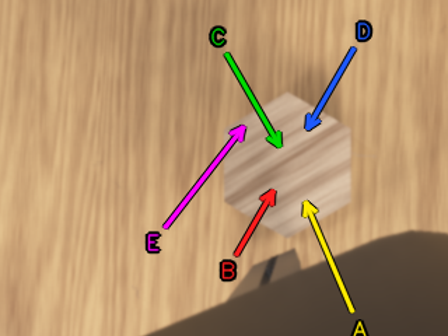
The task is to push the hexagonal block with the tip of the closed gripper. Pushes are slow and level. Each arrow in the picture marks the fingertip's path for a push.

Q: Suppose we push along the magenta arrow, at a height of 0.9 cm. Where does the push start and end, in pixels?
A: From (165, 226) to (242, 127)

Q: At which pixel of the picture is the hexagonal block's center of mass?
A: (289, 163)

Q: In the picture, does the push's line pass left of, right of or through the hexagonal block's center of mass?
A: Left of it

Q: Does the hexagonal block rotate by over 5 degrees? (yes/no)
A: yes
